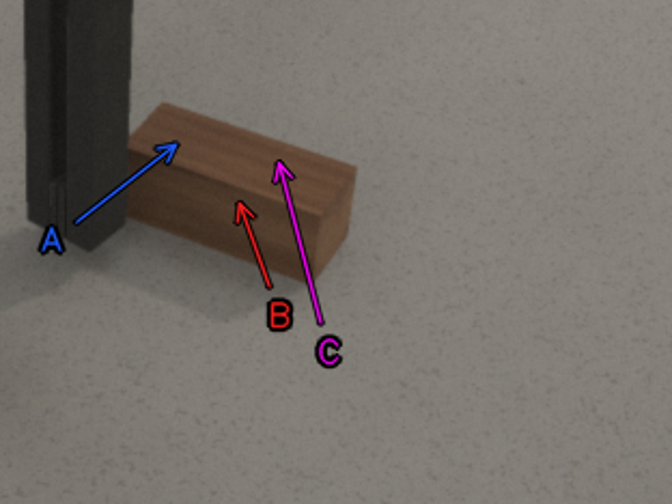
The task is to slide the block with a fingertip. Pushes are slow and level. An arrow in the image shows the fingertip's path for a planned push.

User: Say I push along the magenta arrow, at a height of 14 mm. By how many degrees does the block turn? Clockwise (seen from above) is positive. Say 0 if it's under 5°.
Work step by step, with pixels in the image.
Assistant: The push goes from (320, 323) to (279, 163).
In the image, it goes mostly up.
The center of mass is at (235, 190). Projected to the push's height, it's at (235, 182).
The push's line passes right of the center of mass.
Pushing up, right of the center of mass, turns it counterclockwise.
Answer: -58
